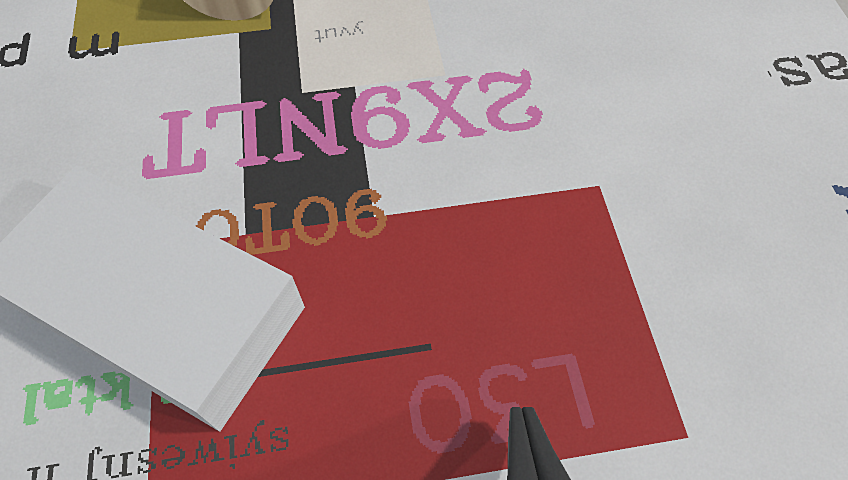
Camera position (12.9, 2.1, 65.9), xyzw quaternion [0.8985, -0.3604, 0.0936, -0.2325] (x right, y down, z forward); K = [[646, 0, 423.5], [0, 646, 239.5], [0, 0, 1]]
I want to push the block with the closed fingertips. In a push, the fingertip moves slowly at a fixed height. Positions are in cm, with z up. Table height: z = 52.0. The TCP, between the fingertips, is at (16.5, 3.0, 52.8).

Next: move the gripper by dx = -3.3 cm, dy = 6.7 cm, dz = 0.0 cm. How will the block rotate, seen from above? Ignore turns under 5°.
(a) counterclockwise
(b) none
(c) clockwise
b

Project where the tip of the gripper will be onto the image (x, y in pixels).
(191, 304)

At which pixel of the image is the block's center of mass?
(144, 292)

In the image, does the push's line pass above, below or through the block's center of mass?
Through it

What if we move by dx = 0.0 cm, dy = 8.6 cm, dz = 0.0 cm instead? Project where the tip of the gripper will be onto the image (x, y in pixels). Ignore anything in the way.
(260, 166)
